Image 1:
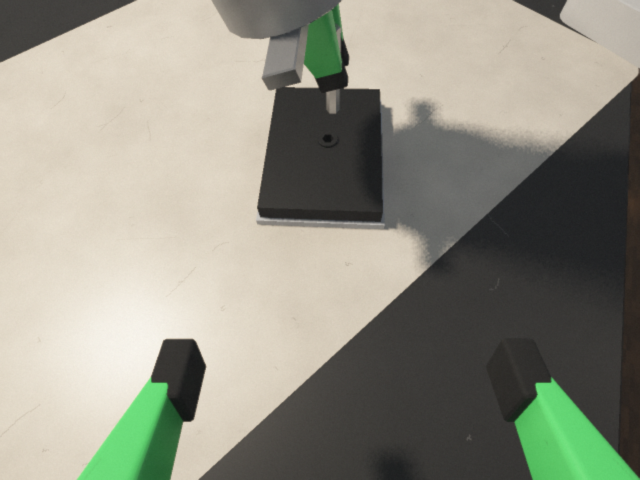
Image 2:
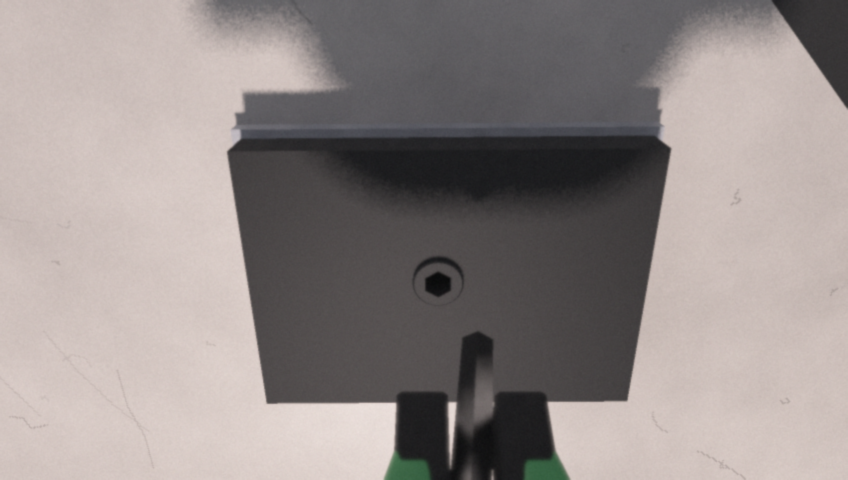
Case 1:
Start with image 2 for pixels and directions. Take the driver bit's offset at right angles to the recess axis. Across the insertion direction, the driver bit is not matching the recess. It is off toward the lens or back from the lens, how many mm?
Toward the lens, 3 mm.
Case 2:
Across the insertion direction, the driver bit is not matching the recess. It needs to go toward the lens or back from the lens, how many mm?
Back from the lens, 3 mm.
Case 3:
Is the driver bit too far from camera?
No
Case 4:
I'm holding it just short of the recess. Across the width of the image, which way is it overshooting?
To the right.
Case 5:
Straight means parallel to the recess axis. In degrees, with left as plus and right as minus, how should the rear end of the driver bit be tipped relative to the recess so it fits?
-6°
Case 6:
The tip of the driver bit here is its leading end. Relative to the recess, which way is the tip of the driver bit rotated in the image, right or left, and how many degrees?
Right, 6 degrees
